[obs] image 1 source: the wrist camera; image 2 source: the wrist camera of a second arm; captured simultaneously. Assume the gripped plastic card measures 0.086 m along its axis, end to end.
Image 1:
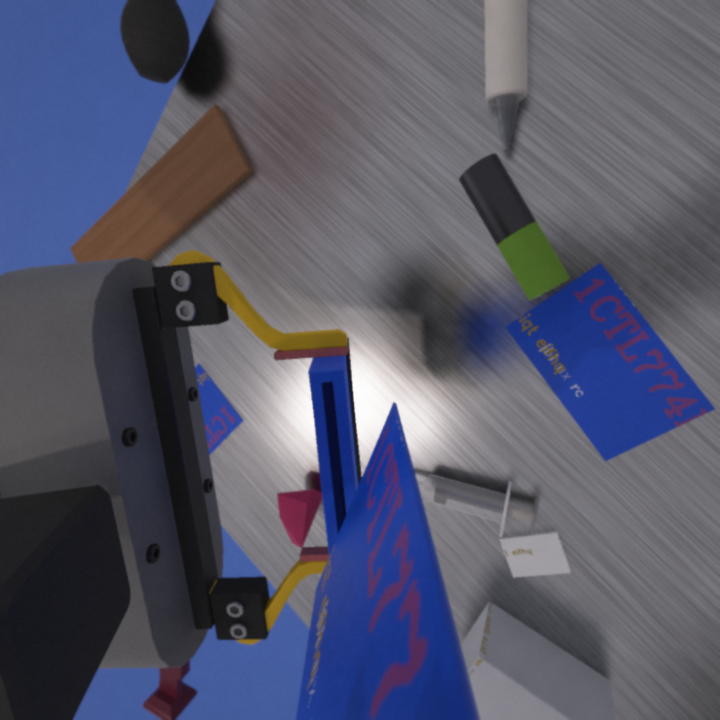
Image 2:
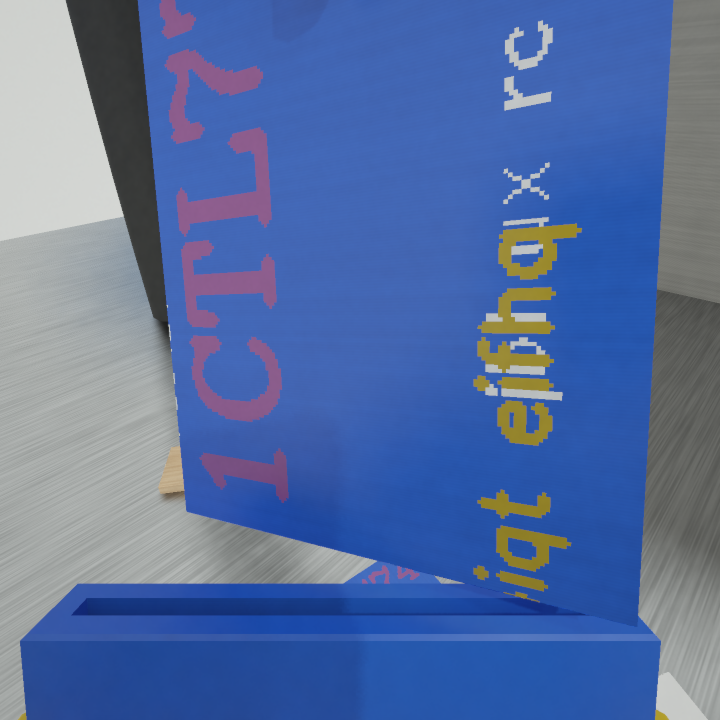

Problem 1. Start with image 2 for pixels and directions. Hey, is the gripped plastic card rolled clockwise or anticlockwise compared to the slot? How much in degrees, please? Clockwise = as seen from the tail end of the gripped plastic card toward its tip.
26 degrees clockwise
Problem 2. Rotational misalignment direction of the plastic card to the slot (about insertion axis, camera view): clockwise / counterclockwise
clockwise
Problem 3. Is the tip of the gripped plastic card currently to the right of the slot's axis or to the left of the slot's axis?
right
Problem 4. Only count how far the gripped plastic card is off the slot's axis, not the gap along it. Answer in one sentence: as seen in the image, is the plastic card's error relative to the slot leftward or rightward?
Its error is rightward.
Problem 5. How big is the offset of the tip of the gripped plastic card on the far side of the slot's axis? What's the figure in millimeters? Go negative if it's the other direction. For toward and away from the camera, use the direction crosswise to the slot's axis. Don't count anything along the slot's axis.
4
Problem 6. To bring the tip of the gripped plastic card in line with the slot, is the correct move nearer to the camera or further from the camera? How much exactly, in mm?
4 mm nearer
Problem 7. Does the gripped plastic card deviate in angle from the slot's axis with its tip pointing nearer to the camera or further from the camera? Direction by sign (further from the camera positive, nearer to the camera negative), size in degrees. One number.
2
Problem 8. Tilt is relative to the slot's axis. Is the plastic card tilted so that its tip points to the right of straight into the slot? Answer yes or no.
yes
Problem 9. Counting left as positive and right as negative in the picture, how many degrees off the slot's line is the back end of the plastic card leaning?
2°
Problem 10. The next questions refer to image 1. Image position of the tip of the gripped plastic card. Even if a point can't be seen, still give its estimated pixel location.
[354, 498]
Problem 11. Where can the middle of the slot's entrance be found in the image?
[338, 486]
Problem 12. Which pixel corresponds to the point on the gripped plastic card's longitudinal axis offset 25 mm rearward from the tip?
[352, 560]
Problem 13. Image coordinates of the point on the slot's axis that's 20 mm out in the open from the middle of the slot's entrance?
[336, 531]
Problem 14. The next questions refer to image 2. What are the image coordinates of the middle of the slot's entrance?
[342, 606]
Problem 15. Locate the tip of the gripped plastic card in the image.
[361, 555]
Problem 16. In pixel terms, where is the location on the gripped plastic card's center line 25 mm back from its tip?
[352, 338]
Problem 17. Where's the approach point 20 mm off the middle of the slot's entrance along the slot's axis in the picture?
[341, 422]
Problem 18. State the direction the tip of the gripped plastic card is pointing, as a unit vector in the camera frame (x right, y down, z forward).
[0.04, 0.99, 0.14]
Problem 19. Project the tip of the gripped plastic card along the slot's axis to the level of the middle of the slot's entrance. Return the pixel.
[361, 582]
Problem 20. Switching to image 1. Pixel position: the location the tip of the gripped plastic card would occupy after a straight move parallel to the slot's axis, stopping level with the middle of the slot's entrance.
[354, 492]
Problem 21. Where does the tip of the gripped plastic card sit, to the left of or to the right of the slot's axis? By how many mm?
4 mm right
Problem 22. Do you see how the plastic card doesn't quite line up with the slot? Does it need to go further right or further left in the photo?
It needs to go further left.
